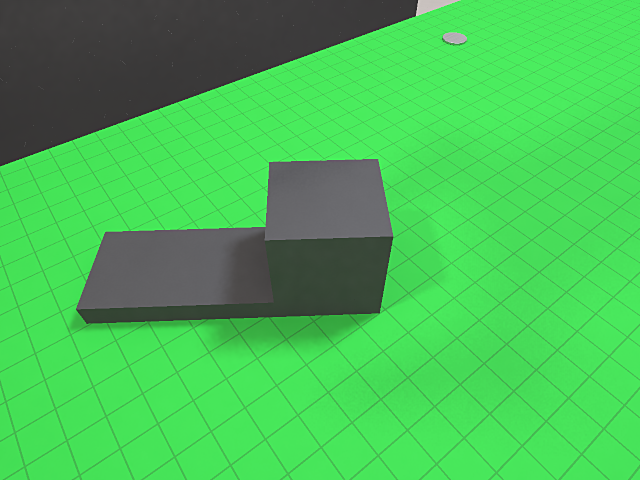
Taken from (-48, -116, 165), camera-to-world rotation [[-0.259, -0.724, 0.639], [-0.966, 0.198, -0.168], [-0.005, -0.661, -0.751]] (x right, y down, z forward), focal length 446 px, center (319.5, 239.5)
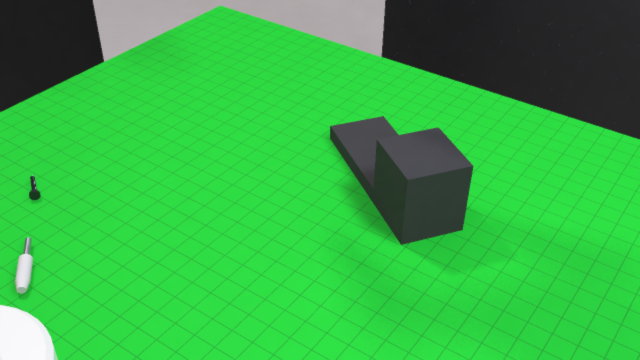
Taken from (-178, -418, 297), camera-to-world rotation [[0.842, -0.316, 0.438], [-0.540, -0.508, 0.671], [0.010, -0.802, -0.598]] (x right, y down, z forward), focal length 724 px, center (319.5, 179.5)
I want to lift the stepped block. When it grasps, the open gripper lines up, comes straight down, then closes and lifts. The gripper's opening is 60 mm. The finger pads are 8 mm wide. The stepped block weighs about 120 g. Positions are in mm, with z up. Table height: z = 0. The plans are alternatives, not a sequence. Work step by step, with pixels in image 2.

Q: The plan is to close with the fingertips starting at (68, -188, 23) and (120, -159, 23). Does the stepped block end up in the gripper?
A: Open fingertips: (455, 222) and (487, 169)
Their height above the table: 23 mm
Way in: clear.
The fingers overlap it by 27 mm from their tips.
They meet a corner or a slope.
That's too steep for friction to hold.
Answer: No.

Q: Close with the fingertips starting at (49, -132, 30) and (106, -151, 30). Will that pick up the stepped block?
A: Open fingertips: (374, 174) and (464, 161)
Their height above the table: 30 mm
Way in: clear.
The fingers overlap it by 19 mm from their tips.
Width at the pads: 42 mm
Once gripped, the pads press on it about 5° from head-on.
Weight: about 120 g
Center of mass: (407, 176), 8 mm horizontally from the middle of where it's gripped
The pads can hold that.
Answer: Yes.

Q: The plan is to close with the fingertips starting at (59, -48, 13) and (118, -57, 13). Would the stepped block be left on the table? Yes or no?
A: Open fingertips: (315, 130) and (389, 113)
Their height above the table: 13 mm
Way in: clear.
Between the pads: nothing. They close 2 mm short of it.
Answer: Yes

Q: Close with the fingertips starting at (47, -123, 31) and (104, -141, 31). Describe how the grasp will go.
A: Open fingertips: (363, 166) and (452, 153)
Their height above the table: 31 mm
Way in: clear.
The fingers overlap it by 18 mm from their tips.
Width at the pads: 42 mm
Once gripped, the pads press on it head-on.
Weight: about 120 g
Center of mass: (407, 176), 4 mm horizontally from the middle of where it's gripped
The pads can hold that.
Answer: It's held firmly, and lifts cleanly.

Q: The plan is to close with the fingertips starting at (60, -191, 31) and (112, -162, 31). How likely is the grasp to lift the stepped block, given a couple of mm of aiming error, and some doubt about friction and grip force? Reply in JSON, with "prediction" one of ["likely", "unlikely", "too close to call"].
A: Open fingertips: (450, 218) and (483, 165)
Their height above the table: 31 mm
Way in: clear.
The fingers overlap it by 19 mm from their tips.
They meet a corner or a slope.
That's too steep for friction to hold.
Answer: {"prediction": "unlikely"}

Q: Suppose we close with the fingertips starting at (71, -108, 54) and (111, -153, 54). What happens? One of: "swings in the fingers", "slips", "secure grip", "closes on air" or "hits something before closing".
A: Open fingertips: (382, 115) and (477, 129)
Their height above the table: 54 mm
Way in: clear.
Between the pads: nothing. They close 4 mm short of it.
Answer: closes on air
